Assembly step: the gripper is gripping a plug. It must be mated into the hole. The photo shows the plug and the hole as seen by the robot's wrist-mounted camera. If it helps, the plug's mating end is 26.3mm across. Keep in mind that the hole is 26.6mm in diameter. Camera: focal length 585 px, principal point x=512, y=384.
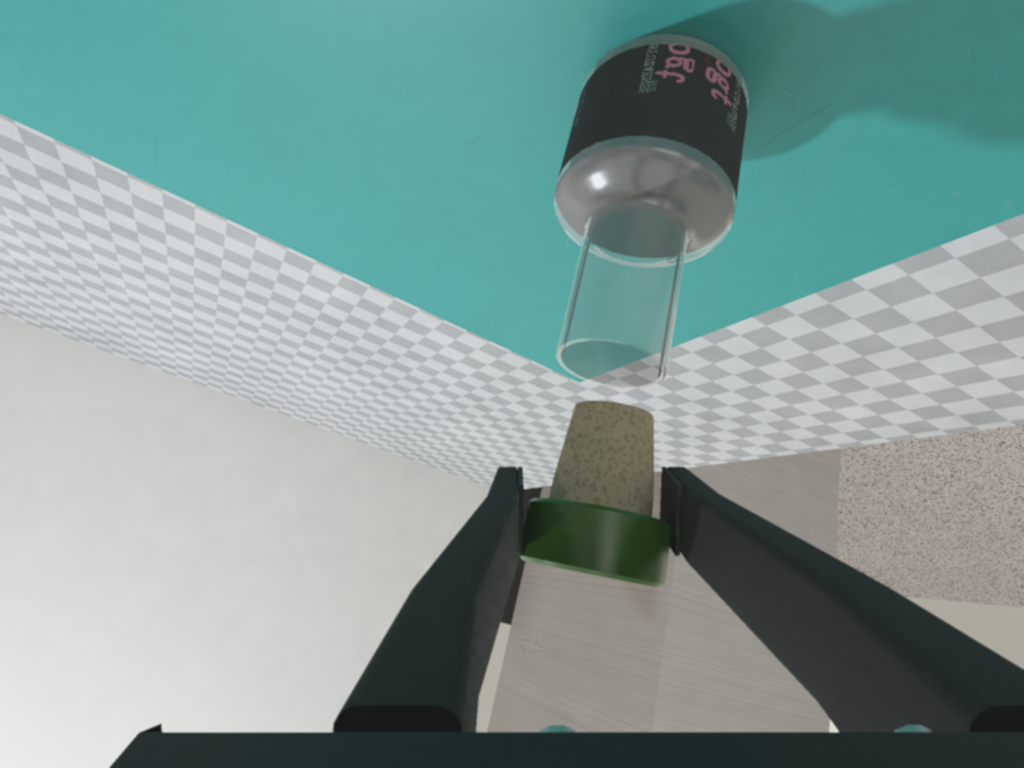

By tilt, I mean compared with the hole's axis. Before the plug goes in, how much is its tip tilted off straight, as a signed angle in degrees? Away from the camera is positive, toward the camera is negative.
-6°

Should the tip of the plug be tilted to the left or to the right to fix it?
The tip should be tilted to the right.

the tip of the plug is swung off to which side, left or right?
left

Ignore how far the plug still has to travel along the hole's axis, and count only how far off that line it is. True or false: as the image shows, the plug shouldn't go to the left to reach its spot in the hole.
False

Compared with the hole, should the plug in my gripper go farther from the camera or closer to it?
It should go closer to the camera.

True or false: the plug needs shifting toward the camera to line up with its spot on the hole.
True

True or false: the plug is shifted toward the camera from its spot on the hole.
False
